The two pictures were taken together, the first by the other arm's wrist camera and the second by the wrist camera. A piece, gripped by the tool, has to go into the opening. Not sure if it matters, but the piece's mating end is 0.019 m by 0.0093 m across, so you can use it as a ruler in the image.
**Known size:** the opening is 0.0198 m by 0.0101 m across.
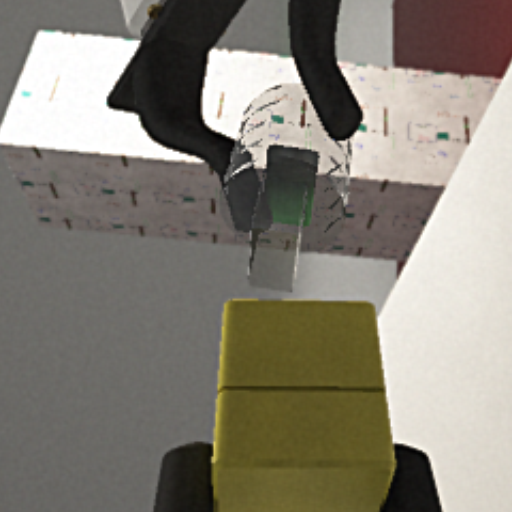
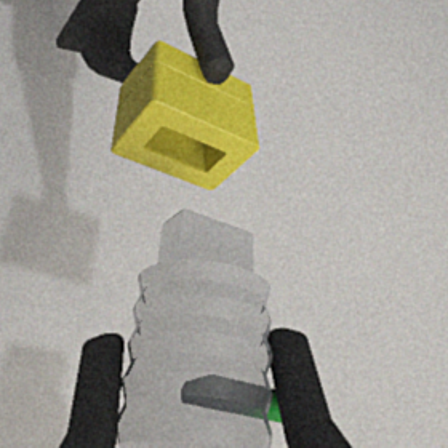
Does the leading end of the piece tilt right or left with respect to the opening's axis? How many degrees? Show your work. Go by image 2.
Leading end at (208, 227)
30 mm back along its center line: (197, 382)
If it were straight, that would be at (213, 377)
The difference has a component of 15.6 px left
At about 5.51 px/mm, that's 15.6 / 5.51 = 2.8 mm
Its rear end leans asin(2.8 / 30) = 5° that way, so its leading end points right
=> Right, 5 degrees

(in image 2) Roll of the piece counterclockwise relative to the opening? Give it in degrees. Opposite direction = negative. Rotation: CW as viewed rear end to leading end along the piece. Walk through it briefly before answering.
Across its leading end, its midline runs from (173, 215) to (241, 239)
Matched to the opening, that would run from (174, 215) to (241, 239)
So it's rolled about 1° counterclockwise
=> 1

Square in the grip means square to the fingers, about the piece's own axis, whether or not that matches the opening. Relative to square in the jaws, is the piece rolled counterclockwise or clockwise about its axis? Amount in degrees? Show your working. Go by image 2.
Across its leading end, its midline runs from (173, 215) to (241, 239)
Square in the fingers, that would run from (168, 223) to (248, 231)
So it's rolled about 29° clockwise
=> Clockwise, 29 degrees

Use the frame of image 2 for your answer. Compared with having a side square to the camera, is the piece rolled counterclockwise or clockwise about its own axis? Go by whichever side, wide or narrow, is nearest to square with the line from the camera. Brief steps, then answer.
Across its leading end, its midline runs from (173, 215) to (241, 239)
Square to the camera, that would run from (168, 224) to (248, 230)
So it's rolled about 31° clockwise
=> Clockwise

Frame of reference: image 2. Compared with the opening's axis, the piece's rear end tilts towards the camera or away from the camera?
Away

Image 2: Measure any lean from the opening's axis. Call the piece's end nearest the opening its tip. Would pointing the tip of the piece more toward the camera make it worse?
Yes

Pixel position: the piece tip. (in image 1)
(272, 261)

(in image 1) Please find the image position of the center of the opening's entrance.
(294, 358)

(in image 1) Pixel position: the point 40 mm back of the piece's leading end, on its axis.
(298, 126)

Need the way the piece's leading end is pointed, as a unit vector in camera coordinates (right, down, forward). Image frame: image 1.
[-0.12, 0.61, -0.79]

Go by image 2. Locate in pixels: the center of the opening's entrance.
(185, 150)

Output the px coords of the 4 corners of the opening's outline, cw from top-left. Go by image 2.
(162, 125), (228, 153), (206, 173), (141, 148)

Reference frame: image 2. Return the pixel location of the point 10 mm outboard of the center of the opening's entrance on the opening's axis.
(185, 182)

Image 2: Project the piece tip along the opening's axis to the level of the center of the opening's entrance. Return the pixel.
(206, 148)

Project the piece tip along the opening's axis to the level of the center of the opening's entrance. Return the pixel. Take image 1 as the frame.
(271, 371)
